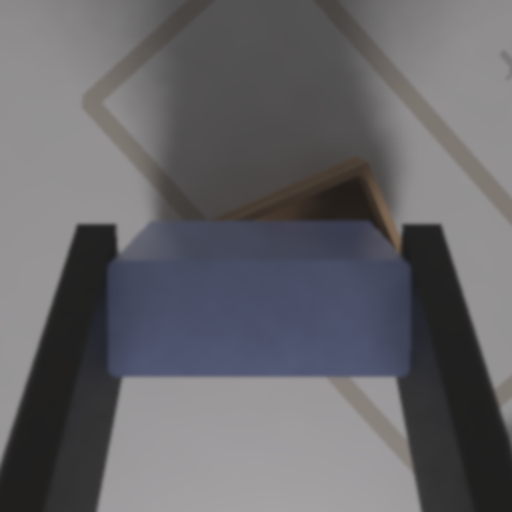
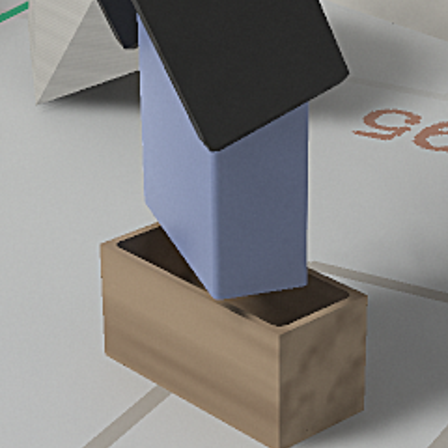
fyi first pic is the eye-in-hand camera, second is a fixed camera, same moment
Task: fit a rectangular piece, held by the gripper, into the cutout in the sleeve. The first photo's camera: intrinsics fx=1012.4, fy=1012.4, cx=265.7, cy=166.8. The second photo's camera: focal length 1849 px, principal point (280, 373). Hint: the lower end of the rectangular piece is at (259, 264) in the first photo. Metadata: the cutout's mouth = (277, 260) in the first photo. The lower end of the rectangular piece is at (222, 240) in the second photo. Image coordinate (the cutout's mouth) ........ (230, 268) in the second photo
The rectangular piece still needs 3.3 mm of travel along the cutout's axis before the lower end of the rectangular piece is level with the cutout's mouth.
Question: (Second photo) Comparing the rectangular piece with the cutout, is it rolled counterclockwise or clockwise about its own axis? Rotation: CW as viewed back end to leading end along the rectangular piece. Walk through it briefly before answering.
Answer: Across its leading end, its midline runs from (176, 247) to (266, 233)
Matched to the cutout, that would run from (186, 254) to (256, 226)
So it's rolled about 24° clockwise
So: Clockwise
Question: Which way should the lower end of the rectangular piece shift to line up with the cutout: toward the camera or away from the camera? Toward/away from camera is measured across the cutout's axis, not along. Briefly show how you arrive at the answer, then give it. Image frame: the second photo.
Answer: Leading end at (222, 240), cutout at (230, 268)
Gap along the axis ≈ 3.3 mm
Pushed straight in, it lands at (222, 260)
Its miss has a component of 8.3 px away from the camera
Scale that way ≈ 3.0 px/mm
Offset = 8.3 / 3.0 = 2.8 mm
So: Toward
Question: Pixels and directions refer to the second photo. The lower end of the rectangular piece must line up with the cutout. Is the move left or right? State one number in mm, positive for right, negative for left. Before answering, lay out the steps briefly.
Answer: Leading end at (222, 240), cutout at (230, 268)
Gap along the axis ≈ 3.3 mm
Pushed straight in, it lands at (222, 260)
Its miss has a component of 7.6 px left
Scale that way ≈ 6.73 px/mm
Offset = 7.6 / 6.73 = 1.1 mm
So: 1.1
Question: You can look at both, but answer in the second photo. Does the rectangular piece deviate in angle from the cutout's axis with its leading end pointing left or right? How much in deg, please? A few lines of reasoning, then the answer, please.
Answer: Leading end at (222, 240)
10 mm back along its center line: (221, 178)
If it were straight, that would be at (221, 178)
The difference has a component of 0.1 px left
At about 6.86 px/mm, that's 0.1 / 6.86 = 0.0 mm
Its back end leans asin(0.0 / 10) = 0° that way
So: 0°
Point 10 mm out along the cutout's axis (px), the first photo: (278, 270)
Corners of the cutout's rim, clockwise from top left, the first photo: (155, 263), (363, 172), (399, 256), (192, 346)
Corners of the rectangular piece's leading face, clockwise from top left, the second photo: (142, 199), (228, 187), (309, 285), (214, 300)
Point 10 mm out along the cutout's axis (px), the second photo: (229, 207)
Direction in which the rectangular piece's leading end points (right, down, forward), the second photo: [0.00, 0.87, 0.50]
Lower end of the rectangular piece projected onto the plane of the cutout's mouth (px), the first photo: (259, 261)
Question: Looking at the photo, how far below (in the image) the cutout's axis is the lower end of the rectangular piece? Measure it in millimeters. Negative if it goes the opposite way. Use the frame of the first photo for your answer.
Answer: 0.2
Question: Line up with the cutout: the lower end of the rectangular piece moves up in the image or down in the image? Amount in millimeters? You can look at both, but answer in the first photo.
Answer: Up, 0.2 mm
